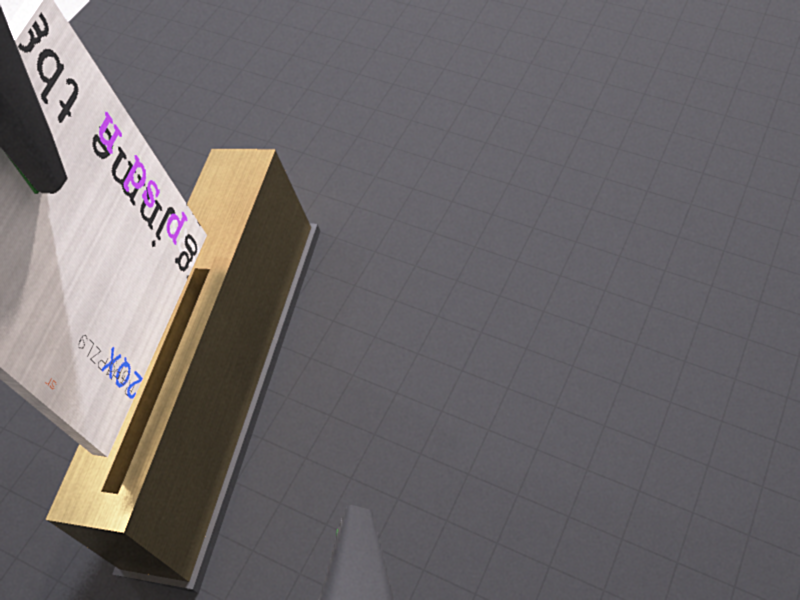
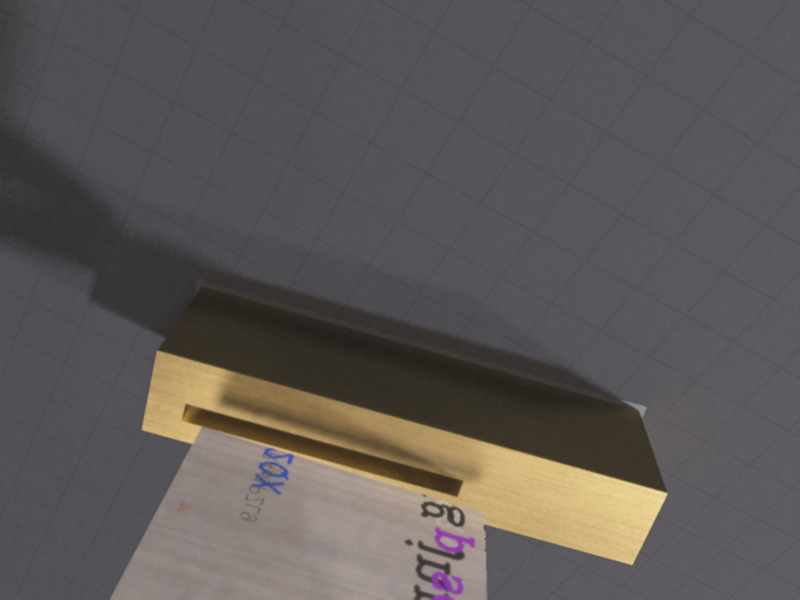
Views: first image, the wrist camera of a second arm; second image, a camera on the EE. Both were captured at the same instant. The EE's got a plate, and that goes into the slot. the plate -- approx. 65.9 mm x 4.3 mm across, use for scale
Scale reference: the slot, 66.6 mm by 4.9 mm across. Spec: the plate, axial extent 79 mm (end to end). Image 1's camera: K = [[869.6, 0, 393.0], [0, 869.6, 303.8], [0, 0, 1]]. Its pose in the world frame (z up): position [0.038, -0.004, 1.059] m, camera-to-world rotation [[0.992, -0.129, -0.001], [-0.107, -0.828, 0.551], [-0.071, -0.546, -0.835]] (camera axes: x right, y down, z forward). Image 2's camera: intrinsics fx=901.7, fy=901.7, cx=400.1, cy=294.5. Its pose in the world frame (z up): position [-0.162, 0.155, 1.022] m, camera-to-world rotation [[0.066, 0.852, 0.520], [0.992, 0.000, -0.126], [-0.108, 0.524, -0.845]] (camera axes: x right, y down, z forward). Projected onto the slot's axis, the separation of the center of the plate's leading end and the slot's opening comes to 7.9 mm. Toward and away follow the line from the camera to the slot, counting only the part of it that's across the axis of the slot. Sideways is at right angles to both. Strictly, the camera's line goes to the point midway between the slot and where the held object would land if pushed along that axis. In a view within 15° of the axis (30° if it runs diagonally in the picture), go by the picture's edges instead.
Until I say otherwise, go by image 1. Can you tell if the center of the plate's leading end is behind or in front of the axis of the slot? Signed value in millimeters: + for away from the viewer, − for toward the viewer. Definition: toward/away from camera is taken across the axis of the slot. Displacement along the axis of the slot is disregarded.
3.3
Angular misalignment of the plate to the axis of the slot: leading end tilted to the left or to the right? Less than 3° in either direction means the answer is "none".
none
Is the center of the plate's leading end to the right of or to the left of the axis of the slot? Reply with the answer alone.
right
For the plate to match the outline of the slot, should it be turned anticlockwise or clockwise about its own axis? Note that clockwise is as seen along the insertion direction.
anticlockwise
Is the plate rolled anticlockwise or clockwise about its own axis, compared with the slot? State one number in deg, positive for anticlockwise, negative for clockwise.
-1.6
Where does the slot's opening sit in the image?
(159, 372)
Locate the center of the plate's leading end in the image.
(154, 337)
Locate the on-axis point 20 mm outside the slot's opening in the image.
(123, 330)
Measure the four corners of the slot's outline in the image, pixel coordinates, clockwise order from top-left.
(194, 268), (210, 268), (118, 494), (100, 491)
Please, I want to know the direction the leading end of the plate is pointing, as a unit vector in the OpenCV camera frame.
[0.23, 0.56, 0.80]
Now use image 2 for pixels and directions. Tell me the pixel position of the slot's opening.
(323, 450)
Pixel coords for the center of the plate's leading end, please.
(342, 477)
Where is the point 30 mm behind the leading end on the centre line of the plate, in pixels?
(321, 565)
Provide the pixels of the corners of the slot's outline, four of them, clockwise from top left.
(185, 403), (463, 480), (457, 497), (181, 421)
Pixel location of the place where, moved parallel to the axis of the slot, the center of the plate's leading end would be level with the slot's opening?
(346, 457)
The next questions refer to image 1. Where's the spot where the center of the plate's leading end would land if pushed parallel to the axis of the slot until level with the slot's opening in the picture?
(167, 353)
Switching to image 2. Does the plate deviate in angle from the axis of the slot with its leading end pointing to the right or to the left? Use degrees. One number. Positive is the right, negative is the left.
0.5
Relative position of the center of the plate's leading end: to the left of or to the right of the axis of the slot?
right
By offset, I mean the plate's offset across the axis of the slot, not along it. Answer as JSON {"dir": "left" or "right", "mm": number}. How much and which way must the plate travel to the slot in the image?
{"dir": "left", "mm": 5.6}
